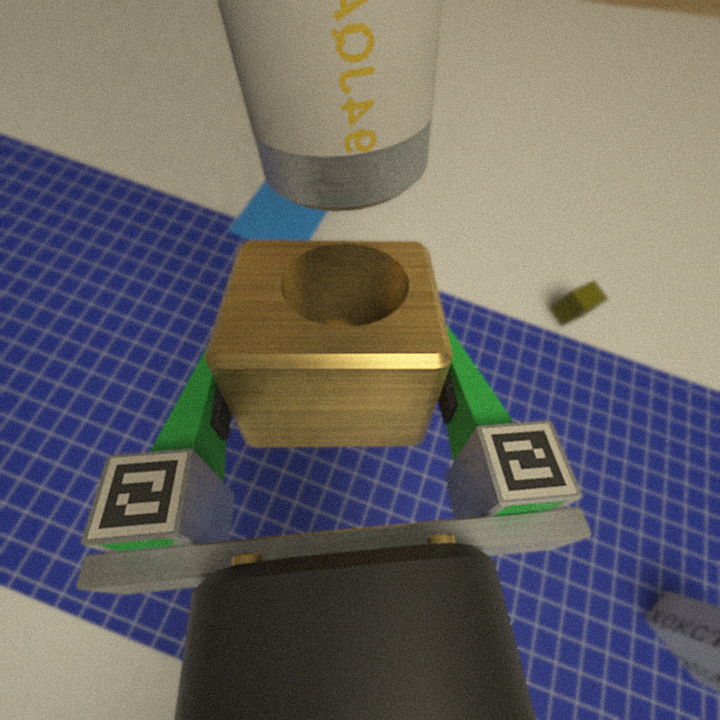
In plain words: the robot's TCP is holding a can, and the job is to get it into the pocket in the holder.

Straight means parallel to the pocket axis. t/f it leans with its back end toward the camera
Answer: true
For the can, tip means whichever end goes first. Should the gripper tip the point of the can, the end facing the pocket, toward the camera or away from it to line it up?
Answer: Toward the camera
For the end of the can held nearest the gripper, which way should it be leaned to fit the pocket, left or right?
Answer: right
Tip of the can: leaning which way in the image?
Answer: Right
